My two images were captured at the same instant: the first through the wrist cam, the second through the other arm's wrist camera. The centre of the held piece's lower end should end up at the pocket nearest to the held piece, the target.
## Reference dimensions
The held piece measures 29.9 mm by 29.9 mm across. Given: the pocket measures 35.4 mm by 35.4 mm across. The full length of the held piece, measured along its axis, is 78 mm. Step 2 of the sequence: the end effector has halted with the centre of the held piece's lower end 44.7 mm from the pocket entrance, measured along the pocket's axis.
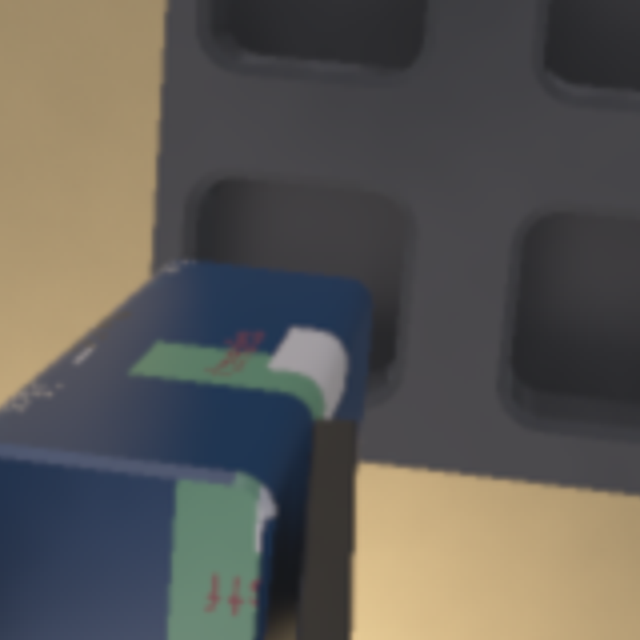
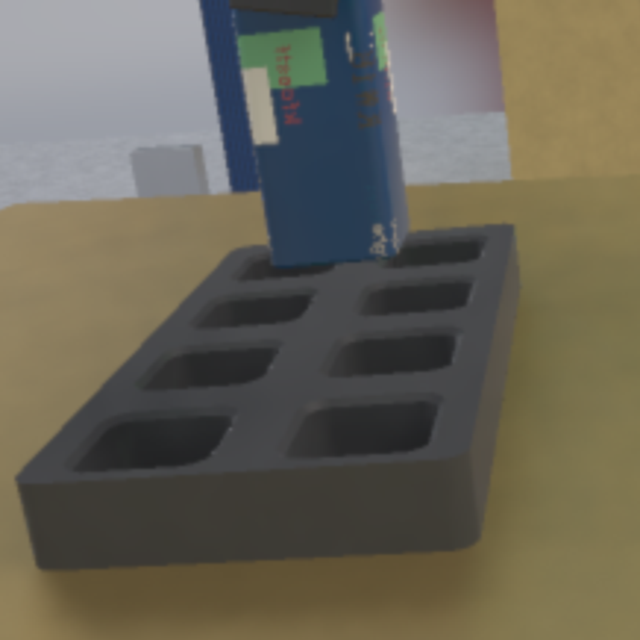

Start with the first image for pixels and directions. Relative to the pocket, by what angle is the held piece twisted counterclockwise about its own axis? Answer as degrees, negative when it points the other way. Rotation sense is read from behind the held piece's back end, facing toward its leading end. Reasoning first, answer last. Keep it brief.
Across its leading end, its midline runs from [160, 360] to [360, 384]
Matched to the pocket, that would run from [160, 360] to [360, 384]
So it's rolled about 0°
Final answer: 0
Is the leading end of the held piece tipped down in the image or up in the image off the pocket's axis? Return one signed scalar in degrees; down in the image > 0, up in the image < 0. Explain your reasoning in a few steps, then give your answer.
Leading end at [259, 372]
50 mm back along its center line: [171, 505]
If it were straight, that would be at [172, 505]
The difference has a component of 0.1 px up in the image
At about 8.97 px/mm, that's 0.1 / 8.97 = 0.0 mm
Its back end leans asin(0.0 / 50) = 0° that way
Final answer: 0
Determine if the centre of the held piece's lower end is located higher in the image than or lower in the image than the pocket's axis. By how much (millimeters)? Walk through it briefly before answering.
Leading end at [259, 372], pocket at [294, 290]
Gap along the axis ≈ 44.7 mm
Pushed straight in, it lands at [308, 297]
Its miss has a component of 6.4 px down in the image
Scale that way ≈ 5.82 px/mm
Offset = 6.4 / 5.82 = 1.1 mm
Final answer: Lower, 1.1 mm
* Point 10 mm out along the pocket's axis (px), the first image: [284, 304]
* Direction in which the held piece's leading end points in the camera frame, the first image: [0.12, -0.19, 0.97]
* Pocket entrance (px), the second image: [362, 423]
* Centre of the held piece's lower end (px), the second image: [343, 248]
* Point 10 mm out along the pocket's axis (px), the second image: [357, 386]
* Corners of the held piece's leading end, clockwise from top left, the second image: [298, 238], [408, 228], [392, 259], [274, 269]
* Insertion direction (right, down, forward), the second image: [0.12, 0.94, 0.32]
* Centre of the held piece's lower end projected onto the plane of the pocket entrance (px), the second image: [367, 419]
